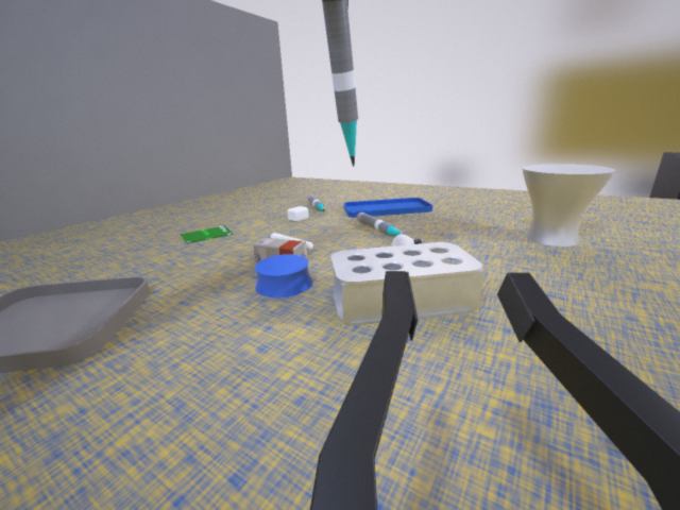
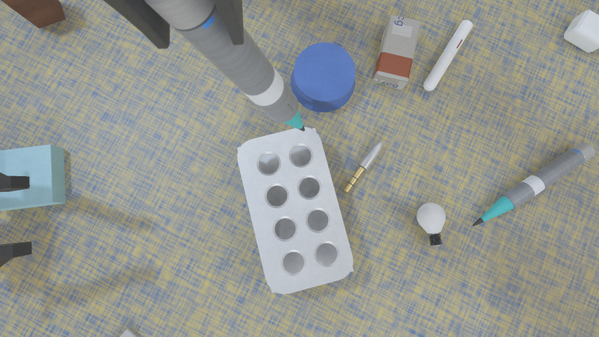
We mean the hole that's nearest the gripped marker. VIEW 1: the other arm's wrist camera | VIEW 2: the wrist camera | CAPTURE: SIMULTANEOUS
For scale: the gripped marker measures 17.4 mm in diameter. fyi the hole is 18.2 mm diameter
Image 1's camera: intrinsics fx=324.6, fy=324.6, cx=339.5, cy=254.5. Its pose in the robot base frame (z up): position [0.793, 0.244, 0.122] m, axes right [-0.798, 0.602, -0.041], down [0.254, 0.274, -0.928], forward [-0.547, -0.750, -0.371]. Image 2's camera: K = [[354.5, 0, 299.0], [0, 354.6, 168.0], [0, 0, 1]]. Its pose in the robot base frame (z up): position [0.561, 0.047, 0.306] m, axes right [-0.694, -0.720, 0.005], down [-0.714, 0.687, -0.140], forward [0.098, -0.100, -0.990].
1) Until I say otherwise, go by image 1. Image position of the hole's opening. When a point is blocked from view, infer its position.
(356, 256)

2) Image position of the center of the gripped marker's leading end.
(353, 166)

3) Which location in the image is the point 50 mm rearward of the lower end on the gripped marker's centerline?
(346, 108)

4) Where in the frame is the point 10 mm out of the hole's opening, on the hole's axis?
(355, 247)

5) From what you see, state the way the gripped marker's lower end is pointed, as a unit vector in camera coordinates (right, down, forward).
[0.13, 0.78, 0.61]

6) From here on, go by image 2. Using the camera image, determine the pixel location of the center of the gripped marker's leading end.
(303, 130)

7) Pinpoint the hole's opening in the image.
(301, 155)

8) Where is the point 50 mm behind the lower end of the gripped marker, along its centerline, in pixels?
(277, 100)

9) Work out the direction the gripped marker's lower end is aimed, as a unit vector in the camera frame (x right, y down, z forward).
[0.28, 0.20, 0.94]

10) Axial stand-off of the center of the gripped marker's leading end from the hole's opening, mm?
89.8 mm

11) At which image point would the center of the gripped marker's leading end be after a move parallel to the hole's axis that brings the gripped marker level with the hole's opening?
(302, 155)

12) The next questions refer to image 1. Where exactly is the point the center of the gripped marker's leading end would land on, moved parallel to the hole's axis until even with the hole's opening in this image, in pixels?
(355, 256)

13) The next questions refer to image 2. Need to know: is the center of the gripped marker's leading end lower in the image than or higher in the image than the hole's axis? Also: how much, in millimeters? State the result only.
higher, 0.3 mm

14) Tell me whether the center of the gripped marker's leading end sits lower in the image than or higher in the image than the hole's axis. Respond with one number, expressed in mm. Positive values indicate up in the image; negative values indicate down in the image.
0.3

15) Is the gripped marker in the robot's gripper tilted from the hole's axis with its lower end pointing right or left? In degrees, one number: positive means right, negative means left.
16

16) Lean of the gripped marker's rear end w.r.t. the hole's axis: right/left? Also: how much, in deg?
left, 16°

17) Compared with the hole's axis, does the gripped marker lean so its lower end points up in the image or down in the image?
down

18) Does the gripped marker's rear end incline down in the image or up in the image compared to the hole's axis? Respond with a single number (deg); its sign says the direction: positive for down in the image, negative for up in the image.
-4

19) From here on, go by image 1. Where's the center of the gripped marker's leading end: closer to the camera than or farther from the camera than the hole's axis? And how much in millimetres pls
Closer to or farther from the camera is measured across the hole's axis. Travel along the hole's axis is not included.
farther, 0.9 mm
